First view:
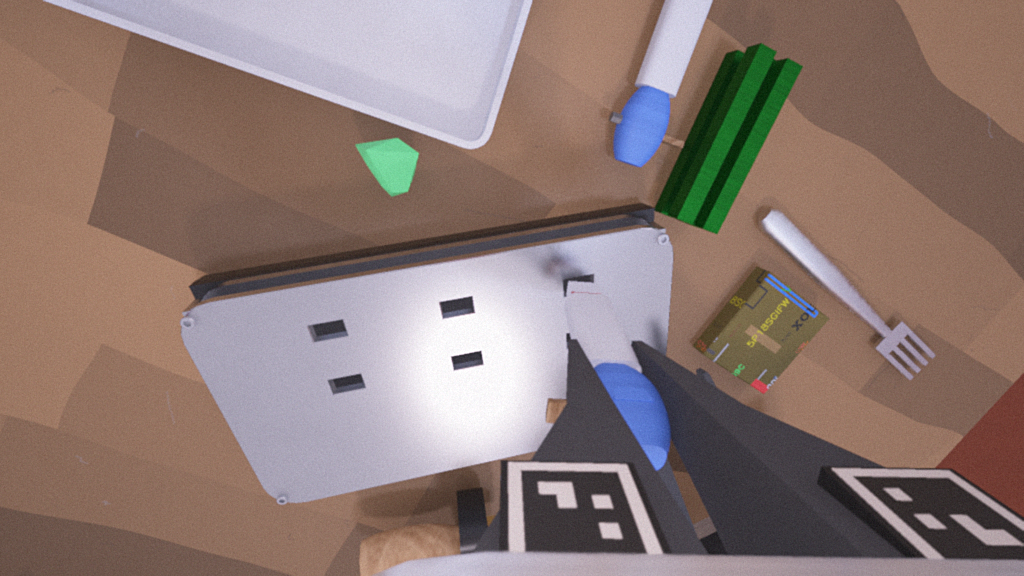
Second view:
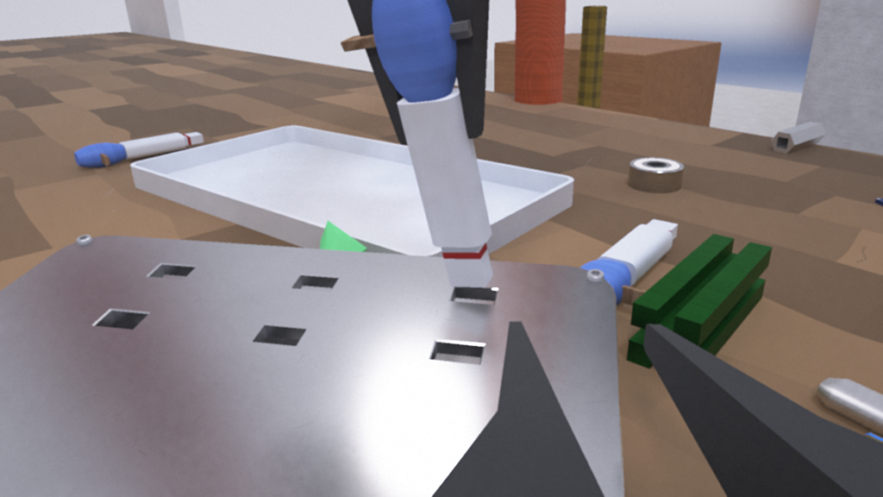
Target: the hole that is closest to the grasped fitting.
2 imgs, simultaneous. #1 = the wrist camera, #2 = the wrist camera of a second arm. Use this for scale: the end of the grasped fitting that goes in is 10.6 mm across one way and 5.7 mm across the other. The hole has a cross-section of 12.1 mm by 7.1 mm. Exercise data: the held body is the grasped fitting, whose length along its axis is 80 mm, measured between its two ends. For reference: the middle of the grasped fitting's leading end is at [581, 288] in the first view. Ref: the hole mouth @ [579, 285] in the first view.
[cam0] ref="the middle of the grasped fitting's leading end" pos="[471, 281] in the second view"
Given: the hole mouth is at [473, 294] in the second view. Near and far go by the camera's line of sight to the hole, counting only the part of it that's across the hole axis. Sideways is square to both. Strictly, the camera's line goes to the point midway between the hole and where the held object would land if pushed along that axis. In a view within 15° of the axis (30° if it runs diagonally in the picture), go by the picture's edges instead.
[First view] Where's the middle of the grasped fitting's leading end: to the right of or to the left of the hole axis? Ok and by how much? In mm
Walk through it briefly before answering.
Tip at [581, 288], hole at [579, 285]
Gap along the axis ≈ 3.8 mm
Pushed straight in, it lands at [578, 284]
Its miss has a component of 0.3 px to the left
Scale that way ≈ 2.64 px/mm
Offset = 0.3 / 2.64 = 0.1 mm
Answer: left, 0.1 mm

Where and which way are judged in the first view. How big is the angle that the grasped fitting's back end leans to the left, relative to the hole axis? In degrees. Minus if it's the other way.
8

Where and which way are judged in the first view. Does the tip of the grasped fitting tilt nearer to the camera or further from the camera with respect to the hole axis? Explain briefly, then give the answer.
Tip at [581, 288]
50 mm back along its center line: [609, 370]
If it were straight, that would be at [640, 369]
The difference has a component of 14.5 px nearer to the camera
At about 2.76 px/mm, that's 14.5 / 2.76 = 5.3 mm
Its back end leans asin(5.3 / 50) = 6° that way, so its tip points further from the camera
Answer: further

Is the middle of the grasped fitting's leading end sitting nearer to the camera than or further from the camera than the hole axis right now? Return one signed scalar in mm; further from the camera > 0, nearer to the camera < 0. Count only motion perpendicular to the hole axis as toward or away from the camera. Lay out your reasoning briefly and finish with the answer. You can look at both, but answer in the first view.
The first view: tip at [581, 288], hole at [579, 285]
The second view: tip at [471, 281], hole at [473, 294]
Let g be the gap along the axis, d the offset away from the first view's camera, and s the offset to the right in the first view
s ≈ -0.1 mm
In the first view it looks 1.4 mm out along the axis: 0.54 g + 0.84 d = 1.4
In the second view it looks 3.6 mm out along the axis: 0.82 g - 0.54 d + 0.19 s = 3.6
Solving: g = 3.9 mm, d = -0.8 mm
Answer: -0.8

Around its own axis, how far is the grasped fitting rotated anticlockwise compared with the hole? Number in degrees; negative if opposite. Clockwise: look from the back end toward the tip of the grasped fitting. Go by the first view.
-11

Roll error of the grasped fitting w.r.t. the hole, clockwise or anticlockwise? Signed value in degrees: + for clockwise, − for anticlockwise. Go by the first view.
11
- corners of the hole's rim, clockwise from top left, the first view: [563, 279], [594, 274], [594, 290], [564, 296]
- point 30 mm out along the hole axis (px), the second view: [470, 197]
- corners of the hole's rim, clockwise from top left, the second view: [454, 285], [497, 289], [493, 303], [449, 300]
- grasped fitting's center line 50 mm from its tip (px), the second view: [431, 105]
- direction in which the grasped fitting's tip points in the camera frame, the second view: [0.21, 0.87, 0.45]
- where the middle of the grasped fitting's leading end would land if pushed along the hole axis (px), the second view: [472, 293]

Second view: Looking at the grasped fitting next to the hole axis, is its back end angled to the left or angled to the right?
left
